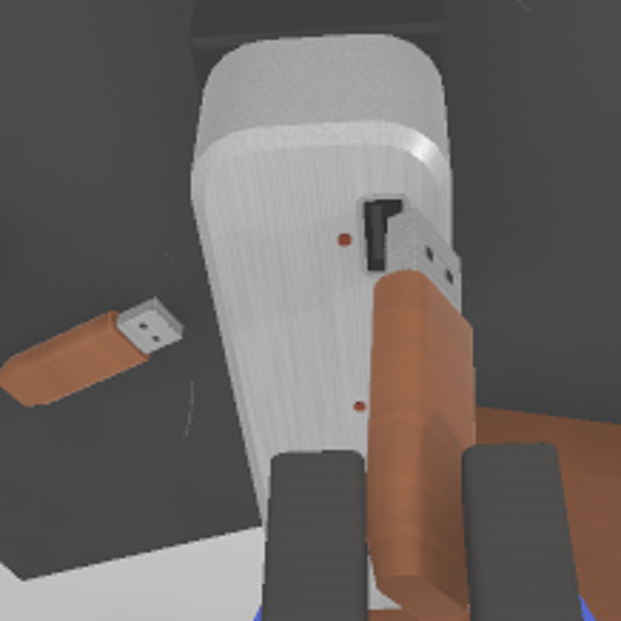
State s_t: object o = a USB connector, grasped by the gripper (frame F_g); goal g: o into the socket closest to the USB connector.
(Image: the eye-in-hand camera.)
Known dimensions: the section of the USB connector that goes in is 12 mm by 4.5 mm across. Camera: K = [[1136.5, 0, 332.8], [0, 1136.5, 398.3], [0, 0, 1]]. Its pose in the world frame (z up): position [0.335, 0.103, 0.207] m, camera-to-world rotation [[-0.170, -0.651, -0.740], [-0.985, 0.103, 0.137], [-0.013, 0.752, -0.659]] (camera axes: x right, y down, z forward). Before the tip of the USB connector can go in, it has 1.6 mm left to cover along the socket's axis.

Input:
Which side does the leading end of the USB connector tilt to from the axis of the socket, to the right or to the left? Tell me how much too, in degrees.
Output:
3 deg right
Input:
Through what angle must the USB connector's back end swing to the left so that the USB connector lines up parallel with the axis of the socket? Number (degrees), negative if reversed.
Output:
-3
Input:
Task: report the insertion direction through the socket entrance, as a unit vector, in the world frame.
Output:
[0.00, 0.00, -1.00]
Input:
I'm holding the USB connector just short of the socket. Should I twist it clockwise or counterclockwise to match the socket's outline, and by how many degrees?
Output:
Clockwise, 30 degrees.
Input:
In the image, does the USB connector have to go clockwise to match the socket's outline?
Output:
Yes.
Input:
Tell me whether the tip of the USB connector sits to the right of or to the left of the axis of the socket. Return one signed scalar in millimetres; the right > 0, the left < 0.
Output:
5
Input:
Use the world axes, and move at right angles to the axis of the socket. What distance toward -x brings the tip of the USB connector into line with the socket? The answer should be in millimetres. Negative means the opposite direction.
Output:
0
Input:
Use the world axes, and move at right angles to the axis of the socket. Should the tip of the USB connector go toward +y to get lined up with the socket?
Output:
yes
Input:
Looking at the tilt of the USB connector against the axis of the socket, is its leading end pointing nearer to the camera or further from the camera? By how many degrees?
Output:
6 deg nearer
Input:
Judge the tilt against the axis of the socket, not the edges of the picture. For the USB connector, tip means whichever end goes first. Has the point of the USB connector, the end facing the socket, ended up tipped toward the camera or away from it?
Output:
Toward the camera
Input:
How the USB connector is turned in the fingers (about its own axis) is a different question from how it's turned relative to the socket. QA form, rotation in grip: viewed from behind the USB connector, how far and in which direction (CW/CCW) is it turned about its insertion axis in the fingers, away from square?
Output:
30° CCW
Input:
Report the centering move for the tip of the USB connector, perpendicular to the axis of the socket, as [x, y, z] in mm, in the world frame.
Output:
[-0.1, 5.3, 0.0]
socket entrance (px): [384, 236]
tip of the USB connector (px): [424, 238]
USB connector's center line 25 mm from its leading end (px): [423, 391]
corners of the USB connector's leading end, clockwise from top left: [386, 217], [415, 204], [461, 259], [432, 270]
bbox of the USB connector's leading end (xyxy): [386, 204, 461, 270]
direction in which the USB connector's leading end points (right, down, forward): [0.05, -0.82, 0.57]
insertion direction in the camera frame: [0.01, -0.75, 0.66]
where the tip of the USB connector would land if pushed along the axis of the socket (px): [424, 231]
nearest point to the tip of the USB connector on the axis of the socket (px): [384, 244]
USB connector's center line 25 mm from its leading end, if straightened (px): [432, 378]
